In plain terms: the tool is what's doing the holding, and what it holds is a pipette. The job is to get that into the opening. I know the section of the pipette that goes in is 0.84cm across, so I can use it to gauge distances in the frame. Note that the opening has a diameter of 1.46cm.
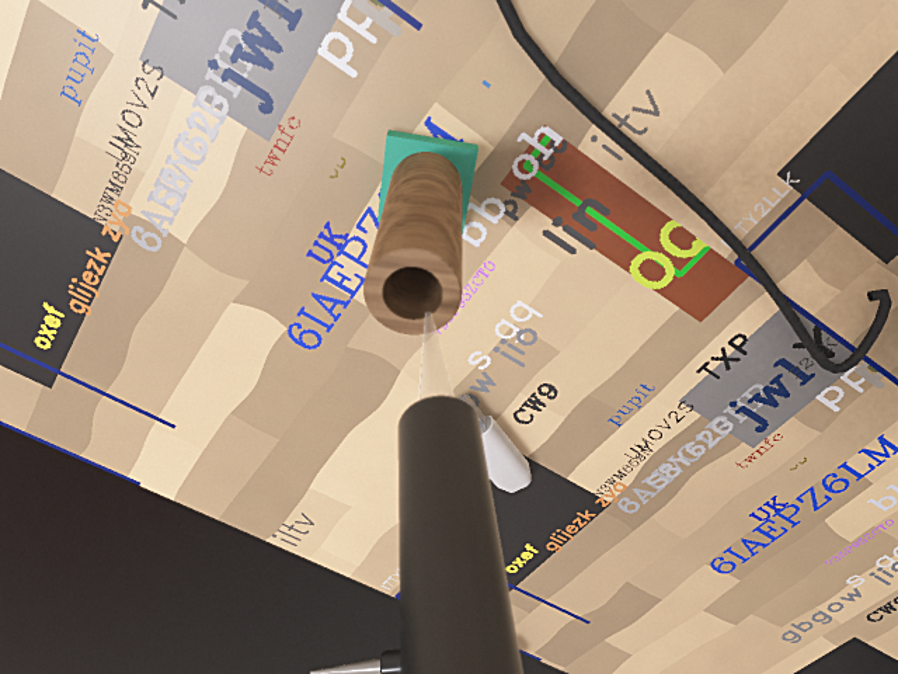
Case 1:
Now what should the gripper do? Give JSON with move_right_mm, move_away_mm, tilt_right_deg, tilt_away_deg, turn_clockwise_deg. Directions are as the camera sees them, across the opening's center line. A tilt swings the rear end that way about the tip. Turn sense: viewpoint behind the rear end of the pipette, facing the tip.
{"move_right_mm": -4.3, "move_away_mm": -2.5, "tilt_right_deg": -5, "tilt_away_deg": 1, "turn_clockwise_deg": 0}
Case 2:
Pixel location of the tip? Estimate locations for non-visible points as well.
(428, 314)
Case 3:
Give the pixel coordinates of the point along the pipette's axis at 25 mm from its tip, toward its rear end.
(434, 376)
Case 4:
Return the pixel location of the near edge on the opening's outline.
(415, 266)
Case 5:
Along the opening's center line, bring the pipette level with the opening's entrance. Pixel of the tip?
(429, 304)
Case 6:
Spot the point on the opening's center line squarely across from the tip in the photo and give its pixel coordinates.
(411, 303)
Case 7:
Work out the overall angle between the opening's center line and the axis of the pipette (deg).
5
